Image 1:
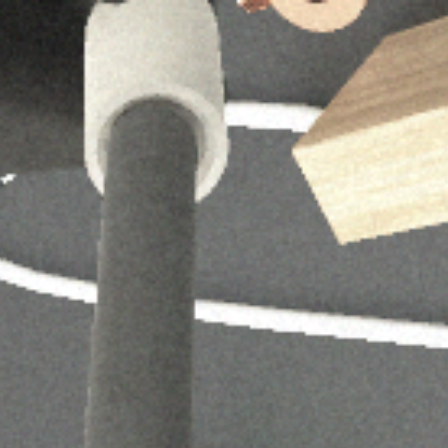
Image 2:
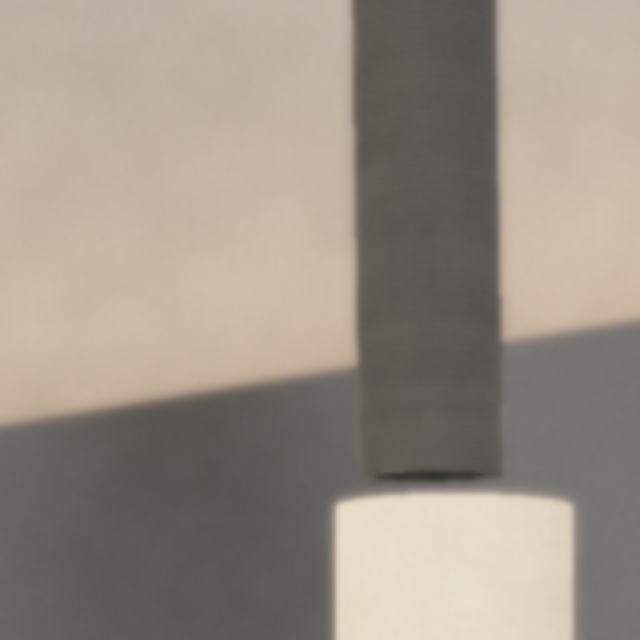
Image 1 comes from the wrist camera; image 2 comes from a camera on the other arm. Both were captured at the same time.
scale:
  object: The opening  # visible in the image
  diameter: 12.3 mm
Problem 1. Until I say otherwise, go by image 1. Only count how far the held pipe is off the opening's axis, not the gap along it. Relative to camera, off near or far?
Near

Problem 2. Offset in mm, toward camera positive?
1.7 mm

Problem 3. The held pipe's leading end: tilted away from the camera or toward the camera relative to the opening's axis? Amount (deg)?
0°

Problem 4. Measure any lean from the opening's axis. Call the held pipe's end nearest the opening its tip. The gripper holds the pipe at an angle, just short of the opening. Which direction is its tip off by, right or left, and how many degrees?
Right, 3 degrees

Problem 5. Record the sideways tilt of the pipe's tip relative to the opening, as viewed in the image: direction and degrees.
Right, 3°

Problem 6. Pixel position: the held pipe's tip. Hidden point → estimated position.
(152, 149)

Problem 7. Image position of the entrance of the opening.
(156, 151)

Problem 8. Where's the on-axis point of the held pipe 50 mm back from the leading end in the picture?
(139, 423)

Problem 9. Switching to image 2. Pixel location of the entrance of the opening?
(454, 507)

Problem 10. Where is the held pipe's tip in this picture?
(430, 475)

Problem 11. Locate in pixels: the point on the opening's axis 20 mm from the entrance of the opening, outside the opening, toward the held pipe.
(454, 239)

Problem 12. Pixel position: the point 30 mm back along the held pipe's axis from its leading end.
(425, 68)

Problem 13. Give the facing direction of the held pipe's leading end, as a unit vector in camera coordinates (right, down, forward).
[0.01, 1.00, 0.00]

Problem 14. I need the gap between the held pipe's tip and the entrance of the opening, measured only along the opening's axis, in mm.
2.3 mm

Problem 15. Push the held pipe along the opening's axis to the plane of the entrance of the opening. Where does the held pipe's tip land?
(430, 506)

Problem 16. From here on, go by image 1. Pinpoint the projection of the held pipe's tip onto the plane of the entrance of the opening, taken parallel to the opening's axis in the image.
(151, 138)
